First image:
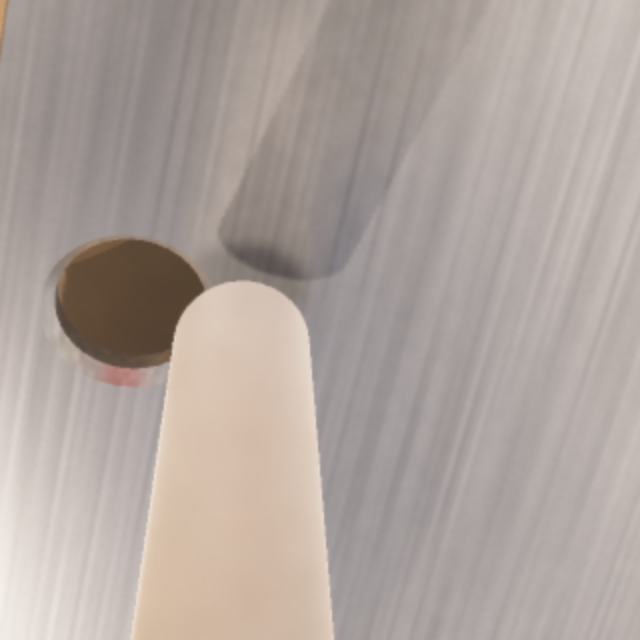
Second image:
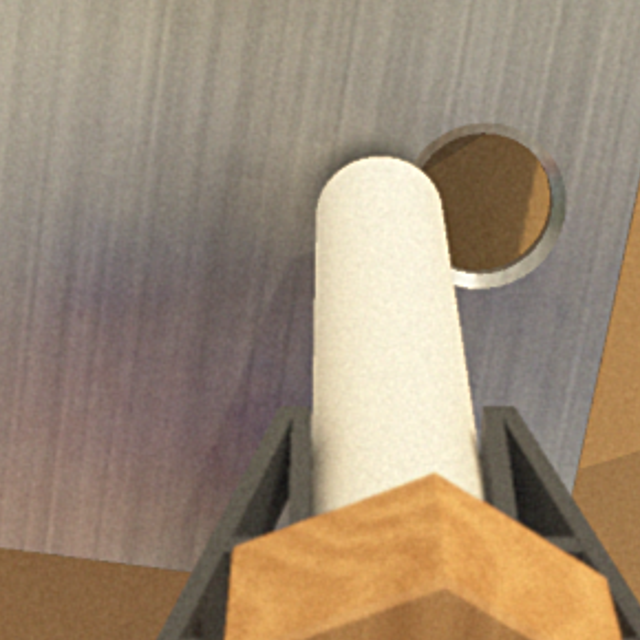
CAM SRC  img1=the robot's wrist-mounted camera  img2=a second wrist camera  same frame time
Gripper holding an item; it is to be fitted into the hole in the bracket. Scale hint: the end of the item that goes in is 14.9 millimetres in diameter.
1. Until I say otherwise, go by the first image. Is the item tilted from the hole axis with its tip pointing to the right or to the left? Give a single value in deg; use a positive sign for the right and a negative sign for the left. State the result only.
-1
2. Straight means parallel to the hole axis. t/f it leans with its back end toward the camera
true
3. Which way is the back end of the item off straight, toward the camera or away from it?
Toward the camera, by 12°.
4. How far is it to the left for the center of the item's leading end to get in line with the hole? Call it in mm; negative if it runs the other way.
12.9
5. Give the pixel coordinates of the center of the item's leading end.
(241, 345)
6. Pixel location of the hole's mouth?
(129, 312)
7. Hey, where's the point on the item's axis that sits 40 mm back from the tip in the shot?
(234, 569)
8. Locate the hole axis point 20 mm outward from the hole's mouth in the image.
(101, 435)
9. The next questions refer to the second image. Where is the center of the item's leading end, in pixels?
(379, 216)
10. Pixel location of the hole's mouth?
(483, 206)
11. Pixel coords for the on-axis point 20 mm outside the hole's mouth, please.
(506, 240)
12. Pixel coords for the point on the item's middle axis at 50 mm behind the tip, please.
(393, 427)
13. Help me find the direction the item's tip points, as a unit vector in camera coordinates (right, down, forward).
[0.00, -0.50, 0.87]
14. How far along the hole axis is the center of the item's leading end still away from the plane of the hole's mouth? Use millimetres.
5.3 mm
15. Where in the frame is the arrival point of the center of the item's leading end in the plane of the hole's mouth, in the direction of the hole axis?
(376, 208)
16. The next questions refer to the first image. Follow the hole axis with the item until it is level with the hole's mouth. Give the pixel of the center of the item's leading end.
(244, 316)
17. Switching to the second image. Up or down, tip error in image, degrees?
Up 12°
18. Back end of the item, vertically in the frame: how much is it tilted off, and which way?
12°, down
